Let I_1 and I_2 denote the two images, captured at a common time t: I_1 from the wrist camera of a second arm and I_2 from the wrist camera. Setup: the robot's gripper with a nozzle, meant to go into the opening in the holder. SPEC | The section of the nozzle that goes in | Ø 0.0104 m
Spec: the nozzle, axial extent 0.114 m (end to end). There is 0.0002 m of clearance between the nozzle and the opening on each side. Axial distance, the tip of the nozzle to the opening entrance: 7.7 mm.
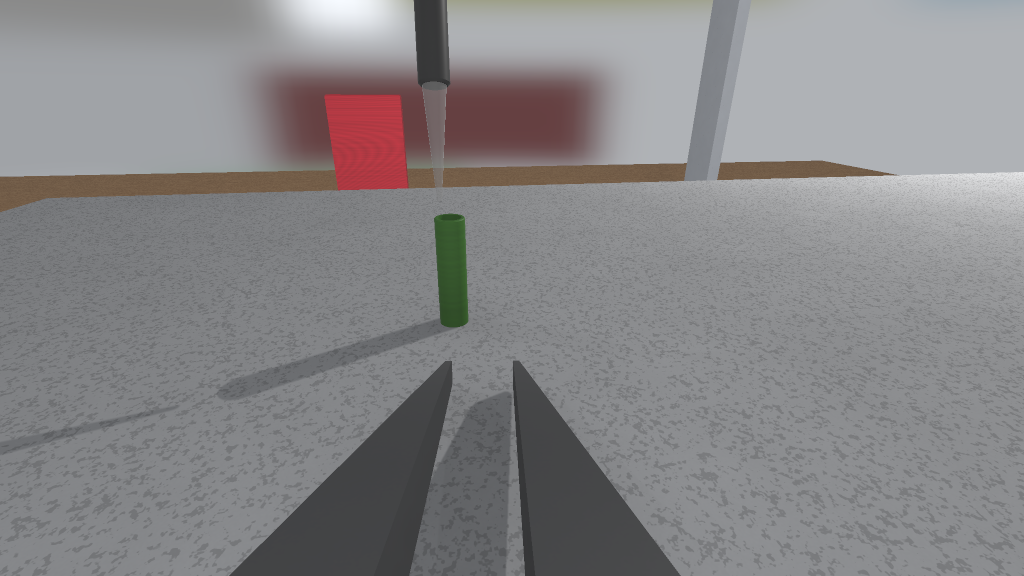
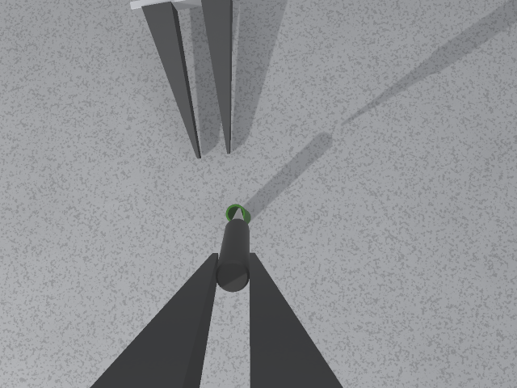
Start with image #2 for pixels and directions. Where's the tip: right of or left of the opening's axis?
Right
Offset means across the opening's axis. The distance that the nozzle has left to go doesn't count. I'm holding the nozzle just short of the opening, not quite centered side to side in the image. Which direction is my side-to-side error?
Rightward.
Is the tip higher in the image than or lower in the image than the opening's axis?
Higher
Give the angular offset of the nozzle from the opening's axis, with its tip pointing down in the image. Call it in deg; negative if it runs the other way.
-18
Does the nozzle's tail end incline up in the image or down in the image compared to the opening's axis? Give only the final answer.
Down
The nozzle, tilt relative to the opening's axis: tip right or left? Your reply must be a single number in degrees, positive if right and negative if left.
-4
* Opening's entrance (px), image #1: (449, 217)
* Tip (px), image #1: (439, 201)
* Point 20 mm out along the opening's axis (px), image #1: (447, 172)
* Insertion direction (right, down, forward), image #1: [-0.01, 0.91, 0.41]
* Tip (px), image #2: (239, 209)
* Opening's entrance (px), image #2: (235, 213)
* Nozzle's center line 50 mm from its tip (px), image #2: (237, 230)
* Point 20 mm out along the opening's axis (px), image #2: (232, 212)
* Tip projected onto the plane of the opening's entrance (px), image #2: (240, 210)
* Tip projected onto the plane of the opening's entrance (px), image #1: (440, 218)
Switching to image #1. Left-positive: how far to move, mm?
-4 mm
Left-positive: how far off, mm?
4 mm
